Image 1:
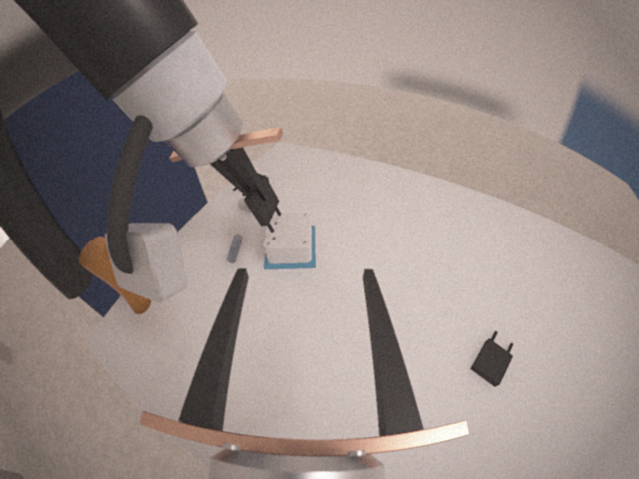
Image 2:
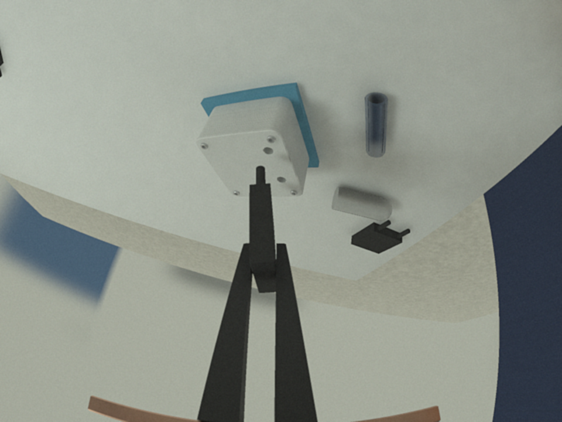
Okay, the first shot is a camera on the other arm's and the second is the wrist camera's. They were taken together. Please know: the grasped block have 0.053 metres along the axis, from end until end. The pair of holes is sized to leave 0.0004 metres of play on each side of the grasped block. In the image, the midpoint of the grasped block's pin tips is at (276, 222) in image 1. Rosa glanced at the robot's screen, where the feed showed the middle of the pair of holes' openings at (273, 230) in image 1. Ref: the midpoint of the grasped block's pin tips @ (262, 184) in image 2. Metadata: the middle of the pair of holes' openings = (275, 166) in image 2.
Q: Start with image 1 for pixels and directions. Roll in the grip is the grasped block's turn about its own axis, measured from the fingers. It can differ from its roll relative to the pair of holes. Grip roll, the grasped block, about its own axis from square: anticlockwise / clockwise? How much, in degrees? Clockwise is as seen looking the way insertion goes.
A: Anticlockwise, 1 degree
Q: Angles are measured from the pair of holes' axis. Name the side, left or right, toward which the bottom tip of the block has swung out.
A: right
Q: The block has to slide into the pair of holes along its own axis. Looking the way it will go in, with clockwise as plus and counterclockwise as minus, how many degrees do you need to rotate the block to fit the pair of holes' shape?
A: -15°
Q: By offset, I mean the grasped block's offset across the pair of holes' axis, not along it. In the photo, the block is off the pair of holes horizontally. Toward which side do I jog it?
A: The left side
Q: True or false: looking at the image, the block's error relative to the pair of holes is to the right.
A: True
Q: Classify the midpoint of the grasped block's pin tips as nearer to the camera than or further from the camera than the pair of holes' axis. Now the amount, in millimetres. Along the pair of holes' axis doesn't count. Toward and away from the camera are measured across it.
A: Nearer, 2 mm
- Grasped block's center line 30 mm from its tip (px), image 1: (264, 203)
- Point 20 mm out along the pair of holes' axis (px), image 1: (271, 217)
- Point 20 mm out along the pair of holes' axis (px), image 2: (267, 196)
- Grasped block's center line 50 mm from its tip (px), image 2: (265, 273)
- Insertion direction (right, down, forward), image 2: [0.19, -0.85, 0.49]
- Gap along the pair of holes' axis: 13 mm
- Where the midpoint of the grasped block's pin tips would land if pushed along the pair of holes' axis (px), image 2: (267, 166)
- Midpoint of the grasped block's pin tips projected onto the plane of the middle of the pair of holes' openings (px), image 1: (277, 230)
